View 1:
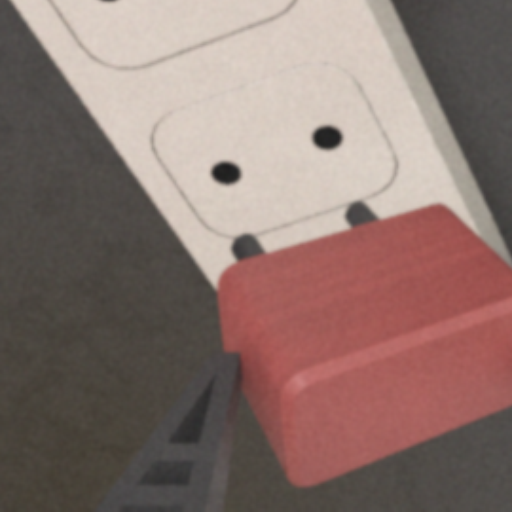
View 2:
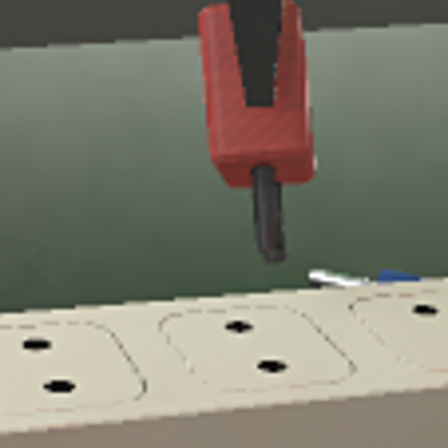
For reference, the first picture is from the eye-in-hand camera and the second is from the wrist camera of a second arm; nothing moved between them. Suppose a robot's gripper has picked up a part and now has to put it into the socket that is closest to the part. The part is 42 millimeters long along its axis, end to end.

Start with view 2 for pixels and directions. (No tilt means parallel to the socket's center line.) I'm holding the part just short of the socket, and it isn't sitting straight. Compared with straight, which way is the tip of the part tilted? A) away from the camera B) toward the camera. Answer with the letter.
B
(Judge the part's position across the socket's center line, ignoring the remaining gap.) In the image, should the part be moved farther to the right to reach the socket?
No
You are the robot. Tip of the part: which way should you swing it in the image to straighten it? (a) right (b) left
b
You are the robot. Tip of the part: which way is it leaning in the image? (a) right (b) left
a
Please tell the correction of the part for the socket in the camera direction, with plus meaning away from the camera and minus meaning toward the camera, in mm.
-4.8 mm
